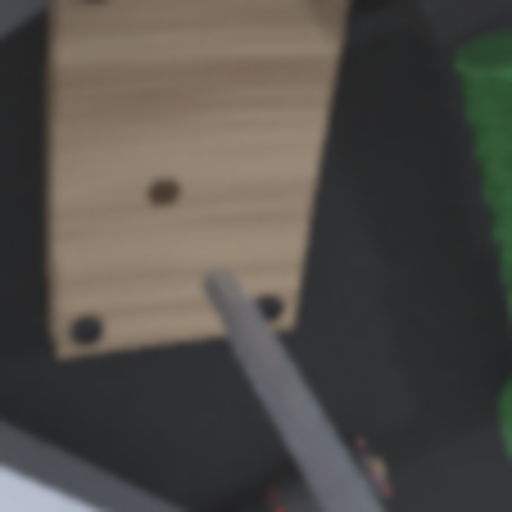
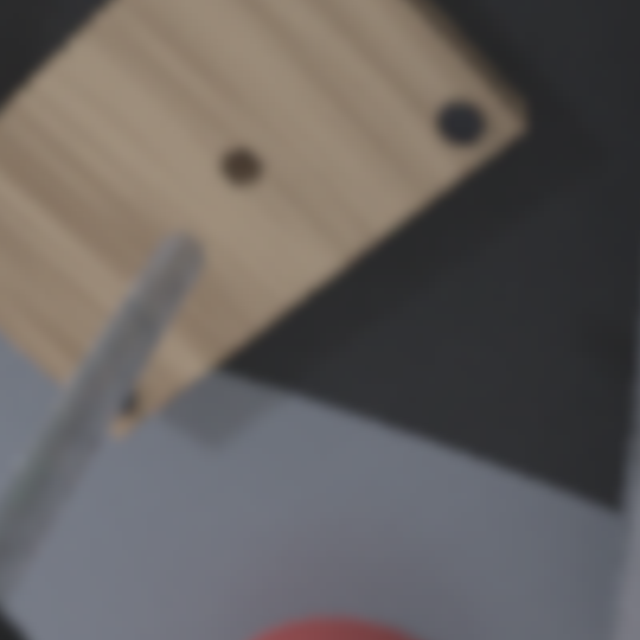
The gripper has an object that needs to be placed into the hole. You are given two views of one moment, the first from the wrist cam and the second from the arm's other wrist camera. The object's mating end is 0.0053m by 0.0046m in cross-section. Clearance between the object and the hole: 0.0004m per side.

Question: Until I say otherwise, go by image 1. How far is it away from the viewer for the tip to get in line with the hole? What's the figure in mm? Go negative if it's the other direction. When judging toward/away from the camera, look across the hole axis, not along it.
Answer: -0.8
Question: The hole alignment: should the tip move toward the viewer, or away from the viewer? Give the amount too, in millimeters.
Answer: 0.8 mm toward
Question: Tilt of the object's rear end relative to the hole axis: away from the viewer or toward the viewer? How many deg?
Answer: 1° toward
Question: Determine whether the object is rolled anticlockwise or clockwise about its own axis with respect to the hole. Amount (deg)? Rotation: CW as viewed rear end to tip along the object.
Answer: Can't tell exactly from this view: probably between 7° clockwise and 33° anticlockwise. I'd look again from closer, or from another side.
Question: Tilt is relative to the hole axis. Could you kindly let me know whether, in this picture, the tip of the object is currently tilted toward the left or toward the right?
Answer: The tip is tilted toward the left.
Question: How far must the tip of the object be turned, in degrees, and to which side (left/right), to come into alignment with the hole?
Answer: 4 degrees, right
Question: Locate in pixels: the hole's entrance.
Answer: [163, 192]
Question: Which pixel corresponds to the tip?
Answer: [218, 281]
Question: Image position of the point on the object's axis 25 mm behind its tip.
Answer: [272, 372]
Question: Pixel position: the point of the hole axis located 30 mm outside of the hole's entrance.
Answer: [200, 282]
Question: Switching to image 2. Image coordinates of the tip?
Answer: [184, 250]
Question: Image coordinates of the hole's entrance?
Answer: [241, 168]
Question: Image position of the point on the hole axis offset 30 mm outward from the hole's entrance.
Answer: [203, 264]
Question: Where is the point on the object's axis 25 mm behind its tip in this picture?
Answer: [122, 351]
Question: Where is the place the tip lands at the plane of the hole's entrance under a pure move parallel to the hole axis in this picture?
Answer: [225, 155]
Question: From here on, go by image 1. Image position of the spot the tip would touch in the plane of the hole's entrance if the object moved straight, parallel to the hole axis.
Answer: [179, 190]
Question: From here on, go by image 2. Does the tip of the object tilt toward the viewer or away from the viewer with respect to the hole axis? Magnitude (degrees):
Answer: 1° toward
